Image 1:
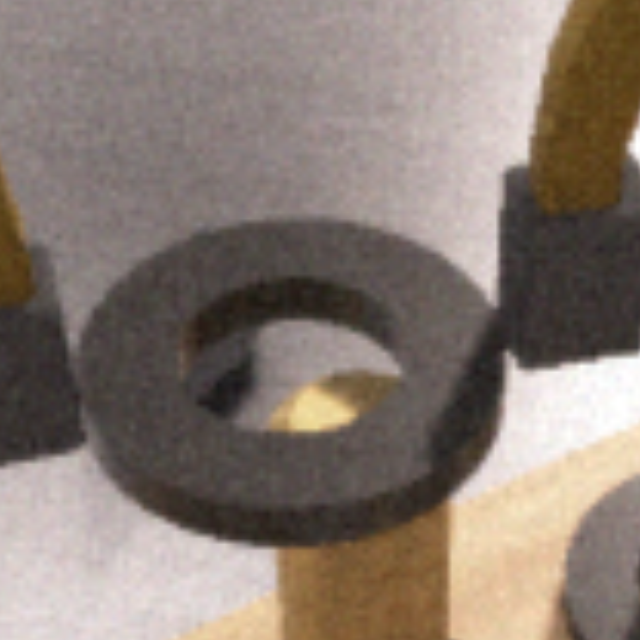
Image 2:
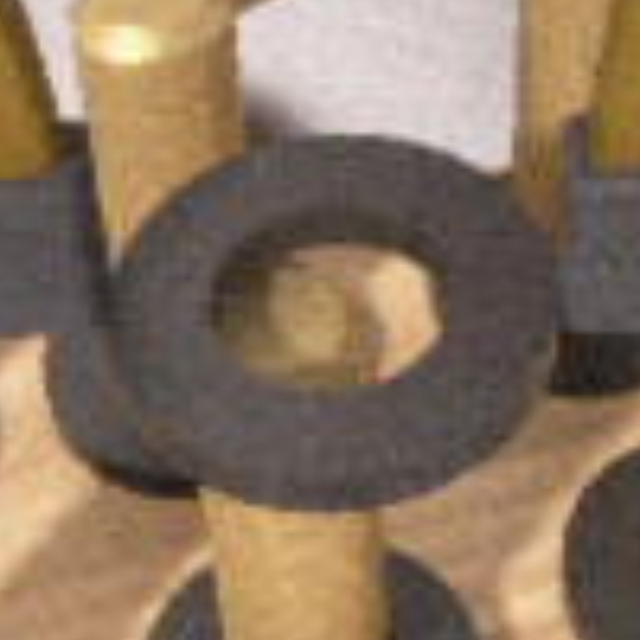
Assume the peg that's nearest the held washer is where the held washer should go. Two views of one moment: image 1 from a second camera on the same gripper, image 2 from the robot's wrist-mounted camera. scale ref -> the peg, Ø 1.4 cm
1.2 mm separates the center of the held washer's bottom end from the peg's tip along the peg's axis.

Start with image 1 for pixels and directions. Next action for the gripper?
Swing the held washer's rear end 3.6° to the near side, pivoting on its leading end. Move the held washer 4.7 mm right and 1.8 mm to the near side. Then slide it straight on.
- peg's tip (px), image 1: [358, 420]
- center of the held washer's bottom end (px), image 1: [292, 395]
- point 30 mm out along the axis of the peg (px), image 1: [350, 104]
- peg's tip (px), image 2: [275, 319]
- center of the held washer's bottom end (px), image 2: [335, 334]
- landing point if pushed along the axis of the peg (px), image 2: [335, 345]
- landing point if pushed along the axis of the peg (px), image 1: [293, 405]
